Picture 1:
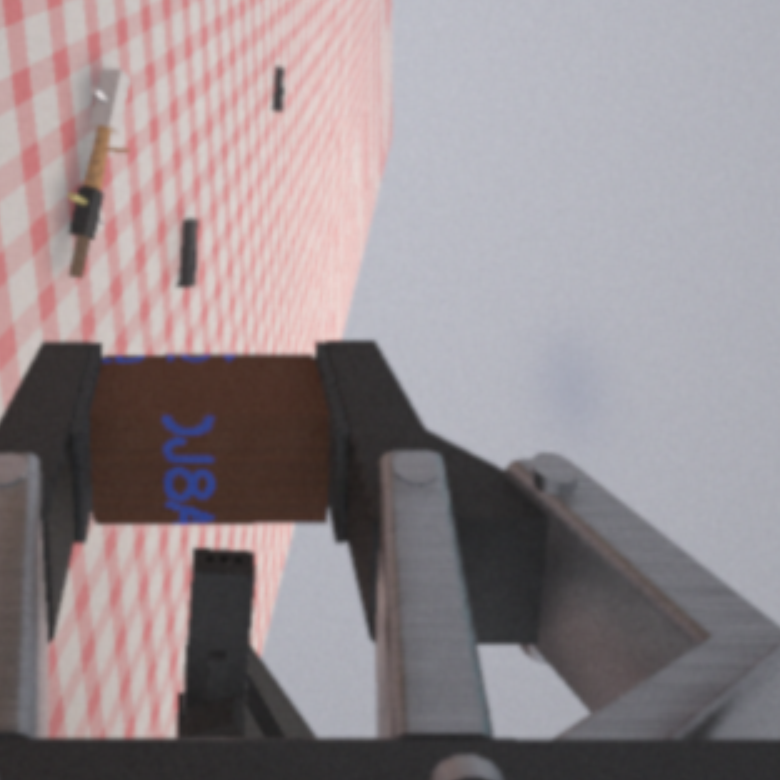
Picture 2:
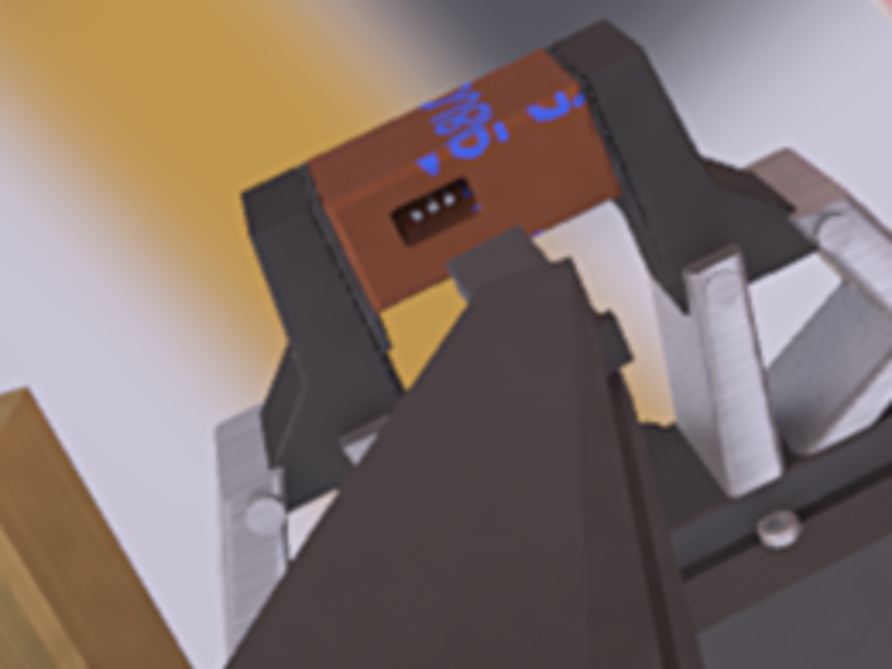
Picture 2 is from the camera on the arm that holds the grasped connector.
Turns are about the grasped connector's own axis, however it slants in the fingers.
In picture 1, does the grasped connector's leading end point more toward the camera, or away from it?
toward
